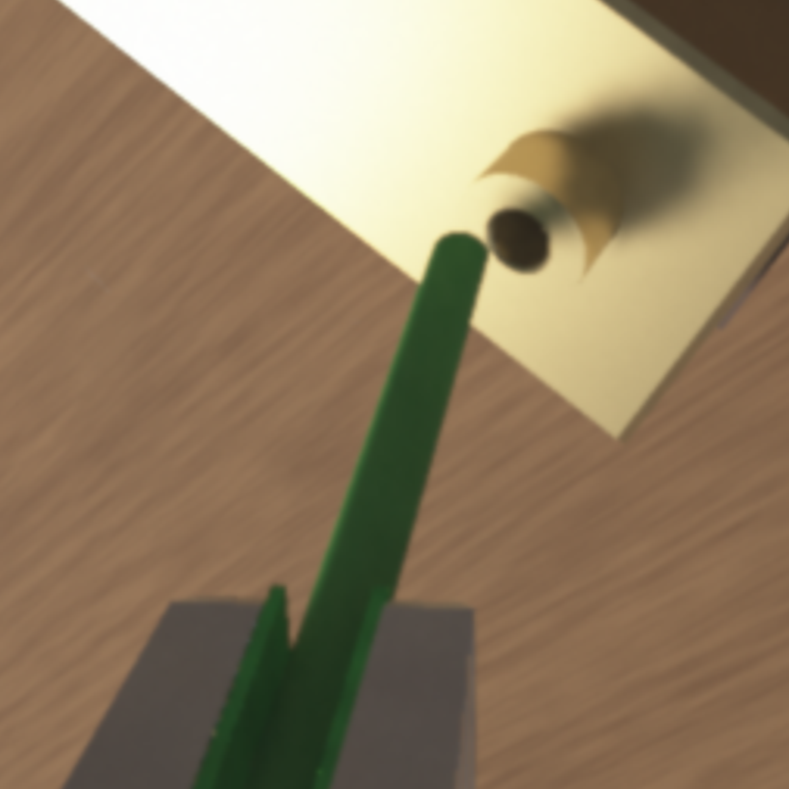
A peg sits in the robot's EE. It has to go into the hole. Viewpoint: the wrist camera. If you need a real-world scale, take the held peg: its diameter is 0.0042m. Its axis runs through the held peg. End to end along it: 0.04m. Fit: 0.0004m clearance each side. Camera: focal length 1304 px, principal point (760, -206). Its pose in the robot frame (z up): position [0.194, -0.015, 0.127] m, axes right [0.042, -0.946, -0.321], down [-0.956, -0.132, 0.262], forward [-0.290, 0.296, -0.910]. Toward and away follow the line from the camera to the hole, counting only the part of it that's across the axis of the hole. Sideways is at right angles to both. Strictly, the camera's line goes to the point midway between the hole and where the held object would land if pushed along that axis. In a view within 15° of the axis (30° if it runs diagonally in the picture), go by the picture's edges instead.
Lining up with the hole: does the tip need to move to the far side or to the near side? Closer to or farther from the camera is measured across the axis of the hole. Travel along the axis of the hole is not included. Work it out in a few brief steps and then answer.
Tip at (460, 254), hole at (518, 241)
Gap along the axis ≈ 2.4 mm
Pushed straight in, it lands at (477, 235)
Its miss has a component of 23.5 px to the far side
Scale that way ≈ 10.29 px/mm
Offset = 23.5 / 10.29 = 2.3 mm
Answer: Near side

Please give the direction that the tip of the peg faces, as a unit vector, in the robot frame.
[0.02, 0.34, -0.94]

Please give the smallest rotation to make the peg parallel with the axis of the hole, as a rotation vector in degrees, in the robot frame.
[-20, 1, 0]

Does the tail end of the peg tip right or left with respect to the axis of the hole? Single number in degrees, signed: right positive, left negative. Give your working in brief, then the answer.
Tip at (460, 254)
30 mm back along its center line: (339, 641)
If it were straight, that would be at (148, 597)
The difference has a component of 171.3 px right
At about 19.92 px/mm, that's 171.3 / 19.92 = 8.6 mm
Its tail end leans asin(8.6 / 30) = 17° that way, so its tip points left
Answer: 17
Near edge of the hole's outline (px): (535, 221)
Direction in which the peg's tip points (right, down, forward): [-0.02, -0.31, 0.95]
